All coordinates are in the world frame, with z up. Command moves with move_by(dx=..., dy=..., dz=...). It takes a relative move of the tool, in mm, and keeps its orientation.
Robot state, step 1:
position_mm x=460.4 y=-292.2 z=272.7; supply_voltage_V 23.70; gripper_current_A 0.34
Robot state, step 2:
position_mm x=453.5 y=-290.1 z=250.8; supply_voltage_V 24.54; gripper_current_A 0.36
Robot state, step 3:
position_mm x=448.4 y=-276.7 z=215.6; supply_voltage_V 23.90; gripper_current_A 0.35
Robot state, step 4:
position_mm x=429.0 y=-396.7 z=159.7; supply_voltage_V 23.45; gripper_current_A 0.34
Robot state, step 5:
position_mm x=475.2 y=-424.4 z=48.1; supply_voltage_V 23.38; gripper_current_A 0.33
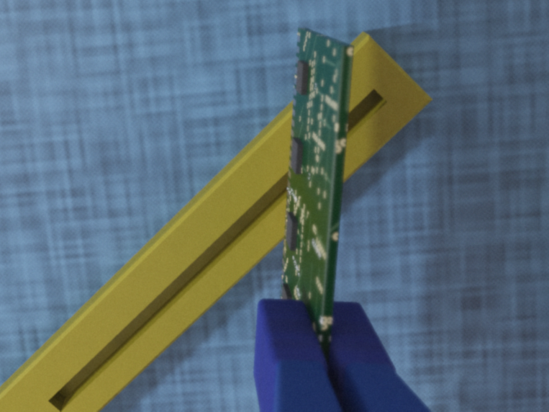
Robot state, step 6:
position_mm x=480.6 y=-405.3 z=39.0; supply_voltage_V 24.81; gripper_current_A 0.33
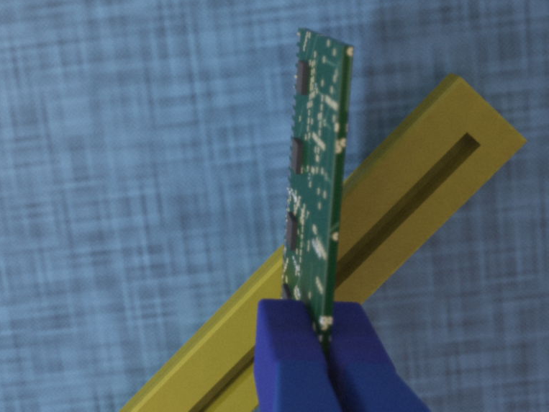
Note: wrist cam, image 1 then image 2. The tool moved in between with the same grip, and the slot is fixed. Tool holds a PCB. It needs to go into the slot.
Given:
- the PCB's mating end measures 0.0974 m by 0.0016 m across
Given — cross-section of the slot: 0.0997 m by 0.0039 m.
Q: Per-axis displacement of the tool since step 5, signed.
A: x=5.4 y=19.1 z=-9.1
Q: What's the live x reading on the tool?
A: 480.6
